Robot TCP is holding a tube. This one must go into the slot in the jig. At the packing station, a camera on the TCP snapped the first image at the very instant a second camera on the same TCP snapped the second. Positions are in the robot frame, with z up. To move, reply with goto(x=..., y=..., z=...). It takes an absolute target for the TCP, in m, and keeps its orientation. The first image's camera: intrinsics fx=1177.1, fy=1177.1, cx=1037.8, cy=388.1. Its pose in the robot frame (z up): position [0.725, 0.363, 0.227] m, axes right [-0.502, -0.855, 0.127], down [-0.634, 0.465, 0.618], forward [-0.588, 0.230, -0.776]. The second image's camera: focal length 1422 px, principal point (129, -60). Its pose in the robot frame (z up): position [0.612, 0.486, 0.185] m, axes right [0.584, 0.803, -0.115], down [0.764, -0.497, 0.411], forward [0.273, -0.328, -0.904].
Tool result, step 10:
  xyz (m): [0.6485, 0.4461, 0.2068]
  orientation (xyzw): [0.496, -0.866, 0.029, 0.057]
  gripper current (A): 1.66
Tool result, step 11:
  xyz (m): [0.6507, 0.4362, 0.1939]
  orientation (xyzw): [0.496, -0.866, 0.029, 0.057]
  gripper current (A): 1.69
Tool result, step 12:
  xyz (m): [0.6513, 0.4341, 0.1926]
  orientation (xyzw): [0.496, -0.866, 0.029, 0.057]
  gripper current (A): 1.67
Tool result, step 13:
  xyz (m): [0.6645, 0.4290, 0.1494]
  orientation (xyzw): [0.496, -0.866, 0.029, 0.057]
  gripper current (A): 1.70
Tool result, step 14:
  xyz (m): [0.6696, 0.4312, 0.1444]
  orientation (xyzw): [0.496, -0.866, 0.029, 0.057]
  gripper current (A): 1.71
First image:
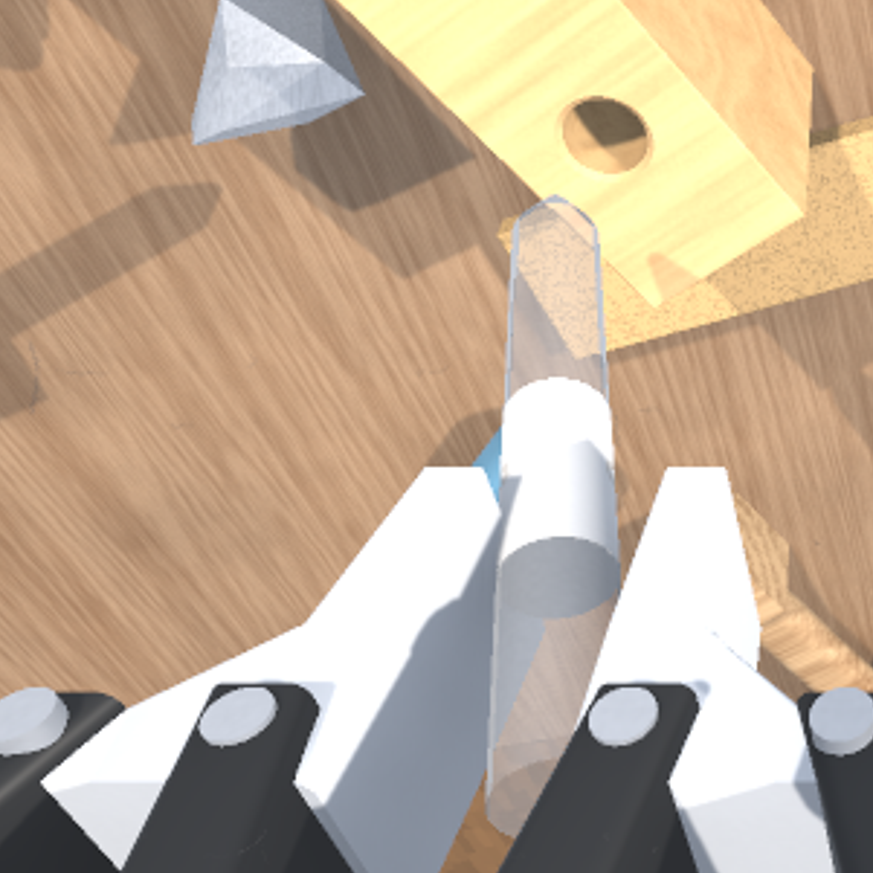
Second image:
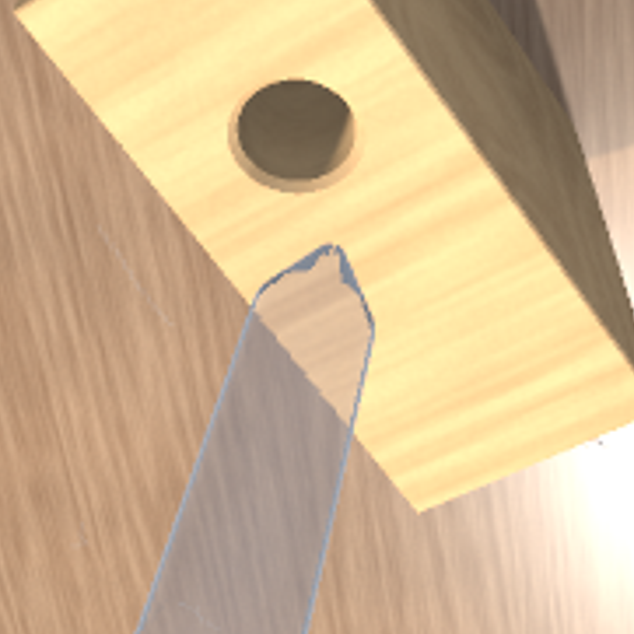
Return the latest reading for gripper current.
1.71 A

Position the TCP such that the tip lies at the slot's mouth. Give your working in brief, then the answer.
Now at [0.6696, 0.4312, 0.1444]
Move by [-0.0021, -0.0026, -0.0195]
x: 0.6696 - 0.0021 = 0.6675
y: 0.4312 - 0.0026 = 0.4286
z: 0.1444 - 0.0195 = 0.1249
Final answer: goto(x=0.6675, y=0.4286, z=0.1249)

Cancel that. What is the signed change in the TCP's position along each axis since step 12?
[0.0183, -0.0029, -0.0482]
